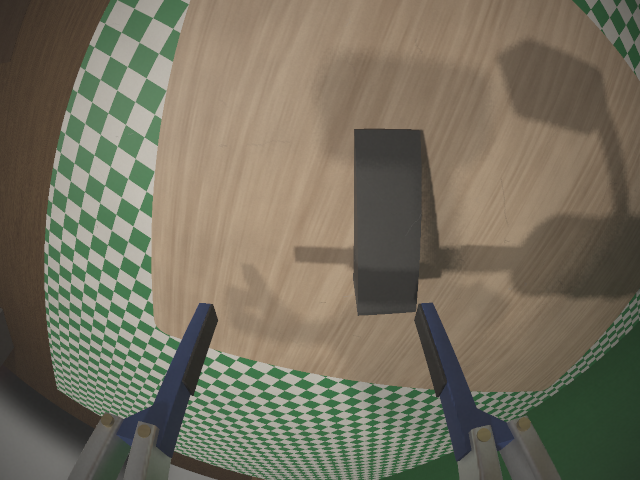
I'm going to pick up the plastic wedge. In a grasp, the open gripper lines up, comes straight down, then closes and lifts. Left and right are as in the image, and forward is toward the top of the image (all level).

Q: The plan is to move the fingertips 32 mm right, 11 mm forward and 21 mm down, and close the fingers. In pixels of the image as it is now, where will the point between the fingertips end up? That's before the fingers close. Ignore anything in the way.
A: [387, 262]

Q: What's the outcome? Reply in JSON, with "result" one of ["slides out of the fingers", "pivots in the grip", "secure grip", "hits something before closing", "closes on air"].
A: {"result": "closes on air"}
